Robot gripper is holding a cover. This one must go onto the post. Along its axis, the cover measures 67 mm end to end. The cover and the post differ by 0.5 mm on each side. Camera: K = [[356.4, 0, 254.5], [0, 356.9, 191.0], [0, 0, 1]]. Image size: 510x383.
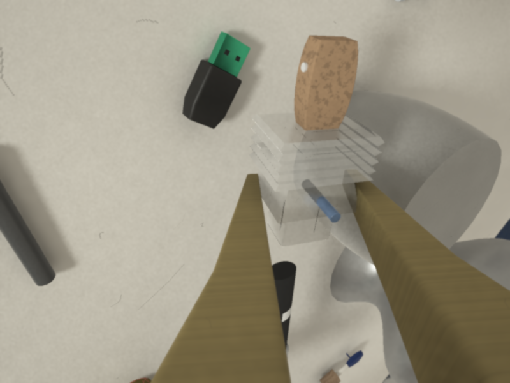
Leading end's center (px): x=297, y=230
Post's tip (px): x=281, y=270
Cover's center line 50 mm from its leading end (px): x=321, y=99
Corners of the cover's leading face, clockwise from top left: x=266, y=221, x=310, y=215, x=329, y=239, x=281, y=247
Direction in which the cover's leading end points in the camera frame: [-0.08, 0.84, 0.53]
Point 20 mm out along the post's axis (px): x=285, y=231
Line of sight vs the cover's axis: 52.8 deg
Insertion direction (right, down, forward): [-0.02, 0.82, 0.57]
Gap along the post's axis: 17 mm
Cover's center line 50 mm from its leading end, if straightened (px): x=312, y=101
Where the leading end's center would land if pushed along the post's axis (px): x=293, y=262
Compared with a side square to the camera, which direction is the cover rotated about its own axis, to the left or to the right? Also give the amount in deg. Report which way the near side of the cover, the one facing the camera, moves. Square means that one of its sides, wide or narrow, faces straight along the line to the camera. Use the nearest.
Right, 31.5 deg
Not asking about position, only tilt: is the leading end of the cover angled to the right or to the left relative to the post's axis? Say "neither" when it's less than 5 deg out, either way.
neither
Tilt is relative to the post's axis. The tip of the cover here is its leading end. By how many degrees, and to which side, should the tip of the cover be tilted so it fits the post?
3.1° to the right
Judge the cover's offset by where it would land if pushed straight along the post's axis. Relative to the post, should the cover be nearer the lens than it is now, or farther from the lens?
Nearer
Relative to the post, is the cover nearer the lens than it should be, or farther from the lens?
Farther
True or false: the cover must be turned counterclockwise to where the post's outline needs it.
True
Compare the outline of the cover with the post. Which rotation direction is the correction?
Counterclockwise
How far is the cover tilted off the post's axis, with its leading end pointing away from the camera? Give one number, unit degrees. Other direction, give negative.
-2.9
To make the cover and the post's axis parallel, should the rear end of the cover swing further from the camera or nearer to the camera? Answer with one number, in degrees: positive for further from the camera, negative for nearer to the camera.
-2.9
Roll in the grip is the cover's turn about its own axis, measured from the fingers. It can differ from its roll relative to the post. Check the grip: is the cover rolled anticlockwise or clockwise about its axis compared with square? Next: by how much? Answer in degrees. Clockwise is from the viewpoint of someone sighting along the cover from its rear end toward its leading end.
Anticlockwise, 15.5 deg
